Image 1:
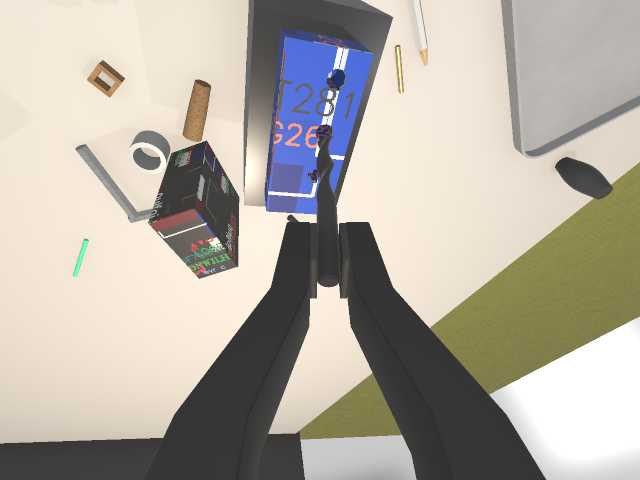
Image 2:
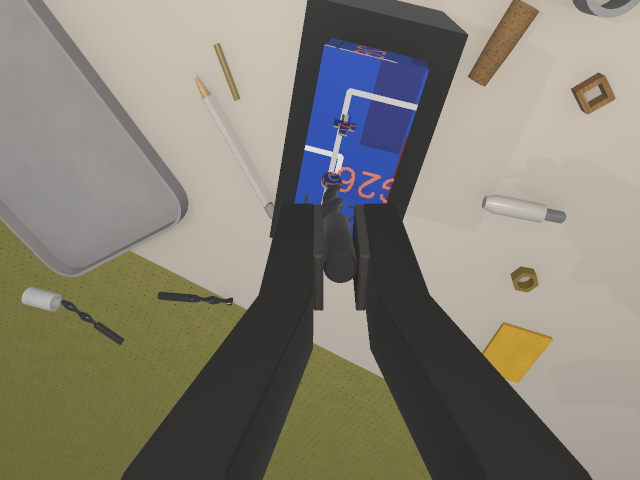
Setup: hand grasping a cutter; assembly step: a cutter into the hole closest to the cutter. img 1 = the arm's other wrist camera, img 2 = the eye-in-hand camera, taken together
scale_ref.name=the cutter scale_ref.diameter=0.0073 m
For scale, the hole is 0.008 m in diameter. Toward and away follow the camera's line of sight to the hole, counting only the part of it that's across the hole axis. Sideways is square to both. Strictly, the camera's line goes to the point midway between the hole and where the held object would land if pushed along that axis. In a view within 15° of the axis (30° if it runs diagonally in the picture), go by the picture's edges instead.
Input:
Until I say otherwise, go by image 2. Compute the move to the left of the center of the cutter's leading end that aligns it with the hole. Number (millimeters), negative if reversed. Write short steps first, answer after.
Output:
Leading end at (332, 191), hole at (331, 182)
Gap along the axis ≈ 7.1 mm
Pushed straight in, it lands at (334, 183)
Its miss has a component of 3.6 px to the right
Scale that way ≈ 2.68 px/mm
Offset = 3.6 / 2.68 = 1.3 mm
So: 1.3

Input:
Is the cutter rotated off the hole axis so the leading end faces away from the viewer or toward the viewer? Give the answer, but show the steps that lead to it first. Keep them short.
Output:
Leading end at (332, 191)
50 mm back along its center line: (337, 238)
If it were straight, that would be at (306, 271)
The difference has a component of 37.4 px toward the viewer
At about 3.21 px/mm, that's 37.4 / 3.21 = 11.7 mm
Its rear end leans asin(11.7 / 50) = 14° that way, so its leading end points away from the viewer
So: Away

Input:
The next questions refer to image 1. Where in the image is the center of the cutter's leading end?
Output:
(324, 140)

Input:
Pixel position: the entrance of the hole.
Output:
(324, 133)

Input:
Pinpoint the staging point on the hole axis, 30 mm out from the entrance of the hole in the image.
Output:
(339, 168)

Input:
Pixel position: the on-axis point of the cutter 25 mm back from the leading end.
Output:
(326, 181)

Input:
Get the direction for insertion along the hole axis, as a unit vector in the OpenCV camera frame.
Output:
[-0.16, -0.70, 0.70]

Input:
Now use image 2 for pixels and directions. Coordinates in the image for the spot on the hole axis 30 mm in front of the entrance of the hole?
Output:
(318, 220)

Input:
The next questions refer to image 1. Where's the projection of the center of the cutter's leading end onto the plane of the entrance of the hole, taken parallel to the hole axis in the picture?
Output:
(321, 133)
